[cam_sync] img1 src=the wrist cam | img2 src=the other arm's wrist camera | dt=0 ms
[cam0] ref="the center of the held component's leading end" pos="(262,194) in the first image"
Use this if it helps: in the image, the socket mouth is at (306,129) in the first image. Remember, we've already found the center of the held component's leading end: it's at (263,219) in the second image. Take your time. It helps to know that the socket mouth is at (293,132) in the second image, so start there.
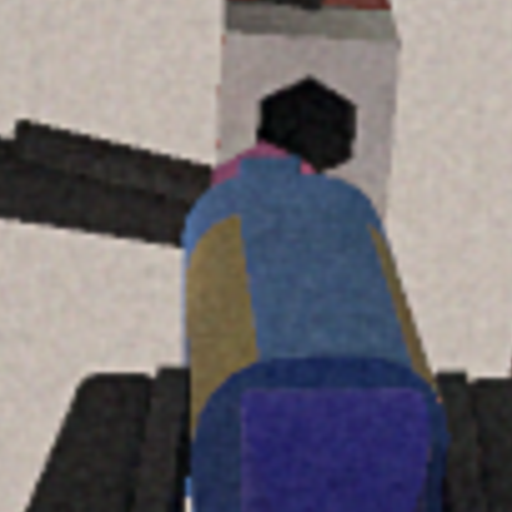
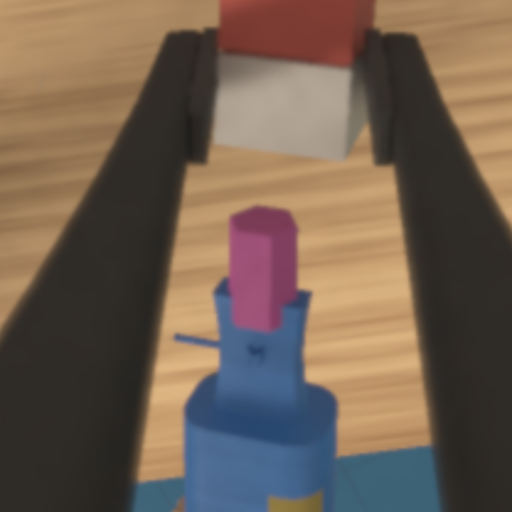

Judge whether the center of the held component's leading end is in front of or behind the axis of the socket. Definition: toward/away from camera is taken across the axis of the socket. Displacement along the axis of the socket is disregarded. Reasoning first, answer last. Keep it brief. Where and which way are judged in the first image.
The first image: tip at (262,194), socket at (306,129)
The second image: tip at (263,219), socket at (293,132)
Let g be the gap along the axis, d the offset away from the first image's camera, and s the offset to the right in the first image
s ≈ -4.0 mm
In the first image it looks 5.0 mm out along the axis: 0.29 g + 0.96 d + 0.03 s = 5.0
In the second image it looks 11.3 mm out along the axis: 0.94 g - 0.12 d - 0.33 s = 11.3
Solving: g = 10.9 mm, d = 2.0 mm
So: Behind
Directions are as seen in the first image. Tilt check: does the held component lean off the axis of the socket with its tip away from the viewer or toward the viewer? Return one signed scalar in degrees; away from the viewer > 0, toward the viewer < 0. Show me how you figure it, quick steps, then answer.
Tip at (262,194)
50 mm back along its center line: (305,436)
If it were straight, that would be at (270,452)
The difference has a component of 14.1 px toward the viewer
At about 14.85 px/mm, that's 14.1 / 14.85 = 0.9 mm
Its back end leans asin(0.9 / 50) = 1° that way, so its tip points away from the viewer
So: 1
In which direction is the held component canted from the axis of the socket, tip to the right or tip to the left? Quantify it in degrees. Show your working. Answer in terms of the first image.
Tip at (262,194)
50 mm back along its center line: (305,436)
If it were straight, that would be at (270,452)
The difference has a component of 36.1 px to the right
At about 16.56 px/mm, that's 36.1 / 16.56 = 2.2 mm
Its back end leans asin(2.2 / 50) = 3° that way, so its tip points to the left
So: Left, 3 degrees
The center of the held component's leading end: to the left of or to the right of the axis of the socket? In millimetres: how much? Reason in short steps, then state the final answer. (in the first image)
Tip at (262,194), socket at (306,129)
Gap along the axis ≈ 10.9 mm
Pushed straight in, it lands at (261,154)
Its miss has a component of 46.5 px to the left
Scale that way ≈ 11.65 px/mm
Offset = 46.5 / 11.65 = 4.0 mm
So: Left, 4.0 mm
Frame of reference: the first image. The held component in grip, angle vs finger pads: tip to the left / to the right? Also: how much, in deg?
Left, 5 degrees
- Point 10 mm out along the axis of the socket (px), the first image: (310,164)
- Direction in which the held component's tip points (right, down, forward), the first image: [-0.13, -0.34, 0.93]
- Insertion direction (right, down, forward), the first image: [-0.09, -0.36, 0.93]
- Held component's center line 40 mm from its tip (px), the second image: (260,481)
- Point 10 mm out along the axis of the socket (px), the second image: (289,204)
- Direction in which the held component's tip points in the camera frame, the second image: [0.03, -0.96, -0.28]
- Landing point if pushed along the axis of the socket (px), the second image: (267,139)
